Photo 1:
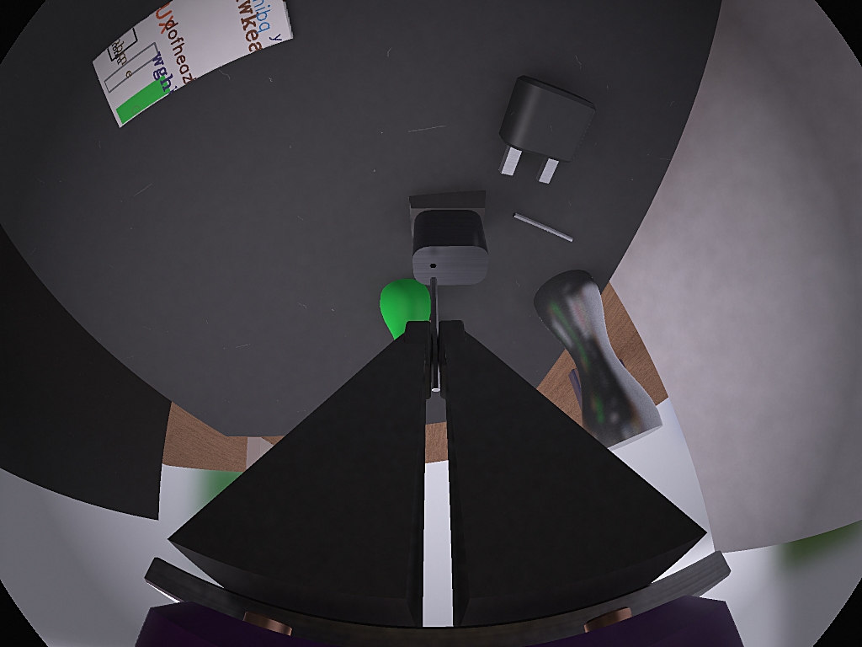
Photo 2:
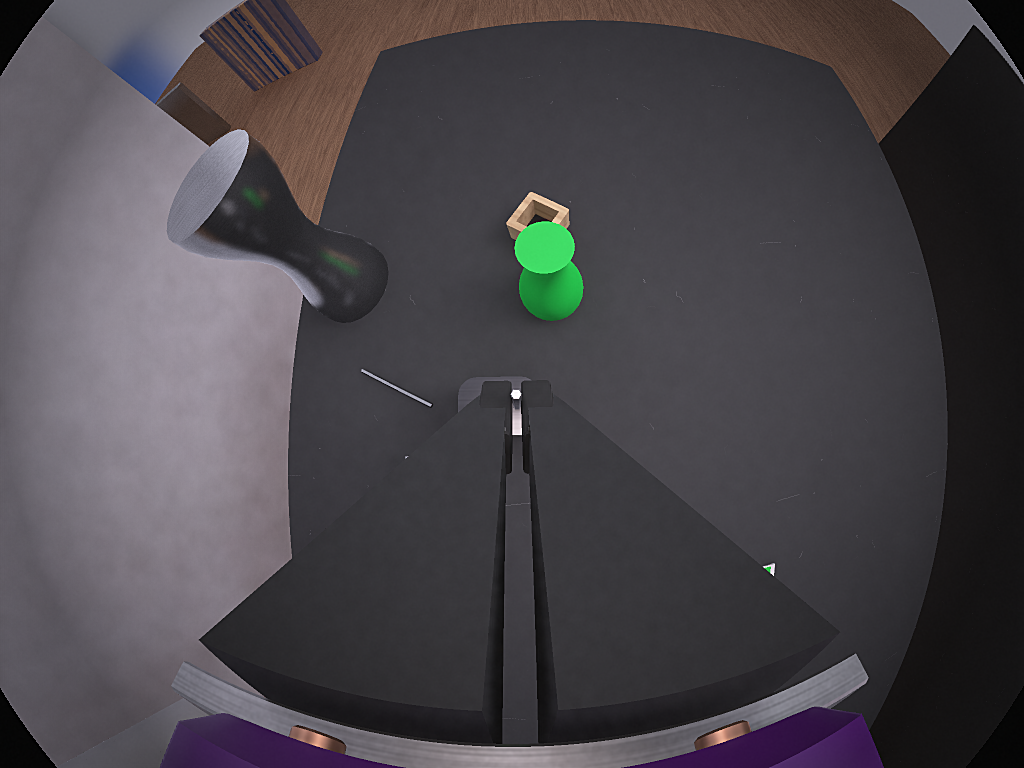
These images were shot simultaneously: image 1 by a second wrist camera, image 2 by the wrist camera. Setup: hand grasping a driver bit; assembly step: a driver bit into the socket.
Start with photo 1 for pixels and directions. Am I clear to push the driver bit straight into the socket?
Yes. It's lined up and straight, so guide it straight in.
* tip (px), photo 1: x=433, y=278
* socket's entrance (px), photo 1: x=433, y=265
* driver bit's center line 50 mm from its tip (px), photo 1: x=435, y=383
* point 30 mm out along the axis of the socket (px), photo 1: x=434, y=318
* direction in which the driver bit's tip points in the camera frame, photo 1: [-0.01, -0.81, 0.58]
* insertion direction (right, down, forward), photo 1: [-0.01, -0.81, 0.58]
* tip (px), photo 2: x=517, y=406
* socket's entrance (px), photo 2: x=517, y=407
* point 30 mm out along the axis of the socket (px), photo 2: x=517, y=402
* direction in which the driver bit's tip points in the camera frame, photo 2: [0.02, 0.12, 0.99]
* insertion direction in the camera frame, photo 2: [0.02, 0.13, 0.99]
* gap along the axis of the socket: 8 mm
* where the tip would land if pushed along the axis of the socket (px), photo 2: x=517, y=407
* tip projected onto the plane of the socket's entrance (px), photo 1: x=433, y=265
